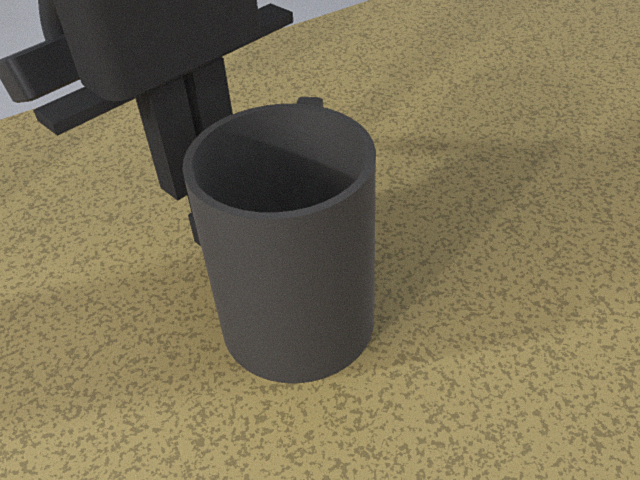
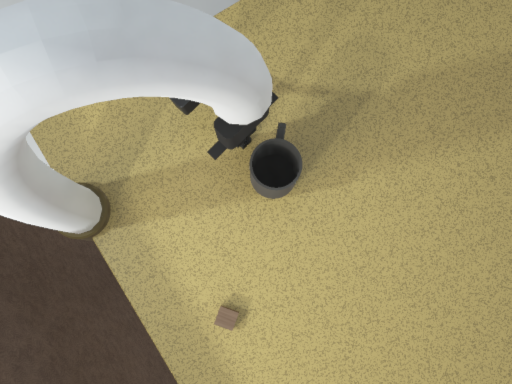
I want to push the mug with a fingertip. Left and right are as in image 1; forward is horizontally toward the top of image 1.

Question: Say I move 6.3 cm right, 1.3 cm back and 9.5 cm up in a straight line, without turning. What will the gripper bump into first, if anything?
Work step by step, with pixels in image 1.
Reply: Path of the gripper's tip: (215, 238) to (321, 95)
Height above the table: 0.7 cm to 10.2 cm
After 5.7 cm, a finger hits the mug at (224, 118).
Answer: The mug
